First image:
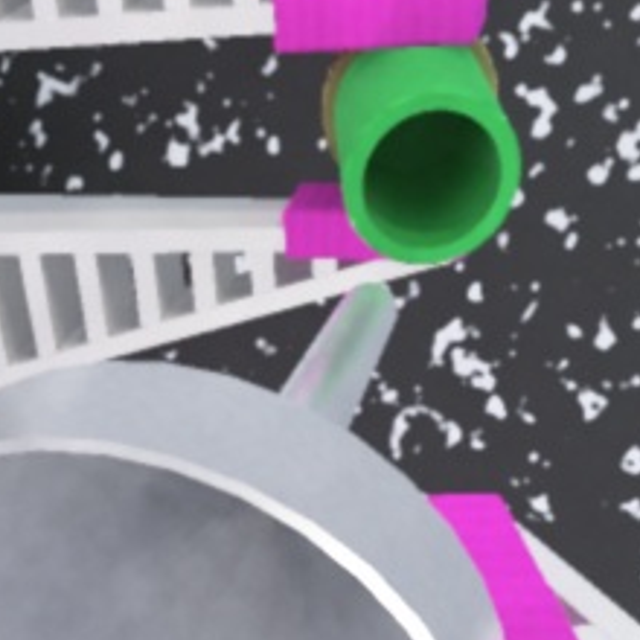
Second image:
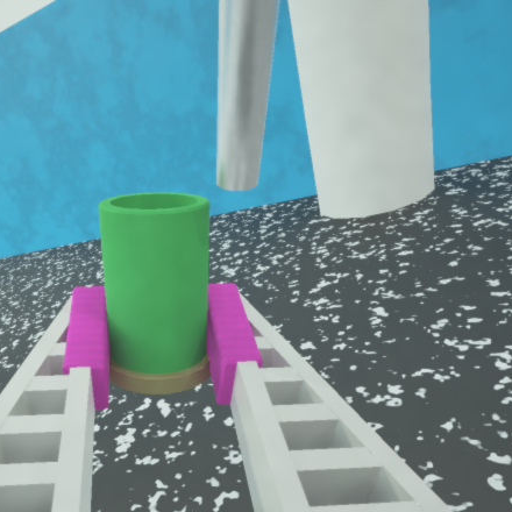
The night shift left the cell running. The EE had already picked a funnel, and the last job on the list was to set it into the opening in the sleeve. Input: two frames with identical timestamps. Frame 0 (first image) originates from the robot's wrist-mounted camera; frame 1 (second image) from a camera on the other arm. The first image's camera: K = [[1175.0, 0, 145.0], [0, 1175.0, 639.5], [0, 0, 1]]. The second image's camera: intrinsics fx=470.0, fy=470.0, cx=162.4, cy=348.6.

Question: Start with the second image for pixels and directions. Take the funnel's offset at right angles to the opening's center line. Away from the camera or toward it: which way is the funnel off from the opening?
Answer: toward
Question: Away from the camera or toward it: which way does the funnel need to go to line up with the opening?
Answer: away
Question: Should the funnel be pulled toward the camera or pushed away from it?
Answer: pushed
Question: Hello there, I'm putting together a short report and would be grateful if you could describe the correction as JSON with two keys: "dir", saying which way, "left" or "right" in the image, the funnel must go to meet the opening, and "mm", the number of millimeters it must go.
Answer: {"dir": "left", "mm": 13.2}
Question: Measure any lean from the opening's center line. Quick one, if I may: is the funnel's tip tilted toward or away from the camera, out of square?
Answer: Away
